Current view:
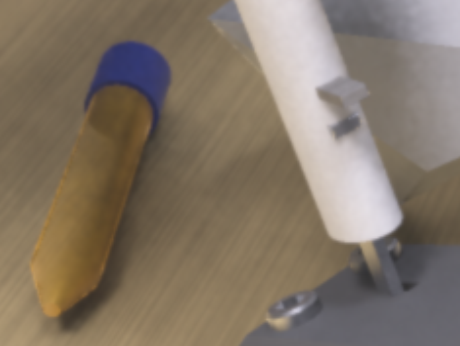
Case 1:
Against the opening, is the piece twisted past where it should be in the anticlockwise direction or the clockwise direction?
clockwise

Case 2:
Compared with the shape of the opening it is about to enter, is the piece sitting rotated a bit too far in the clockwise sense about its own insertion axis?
Yes

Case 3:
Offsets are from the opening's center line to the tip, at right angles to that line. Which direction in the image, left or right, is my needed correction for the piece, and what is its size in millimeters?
Right, 1 mm

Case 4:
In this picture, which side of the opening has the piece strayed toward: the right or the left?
It has strayed toward the left.

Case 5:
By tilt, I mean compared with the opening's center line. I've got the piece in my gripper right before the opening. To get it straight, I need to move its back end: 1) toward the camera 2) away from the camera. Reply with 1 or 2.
2

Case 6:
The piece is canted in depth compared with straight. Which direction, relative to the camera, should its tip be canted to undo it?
Toward the camera

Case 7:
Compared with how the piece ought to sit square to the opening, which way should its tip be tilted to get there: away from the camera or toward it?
Toward it
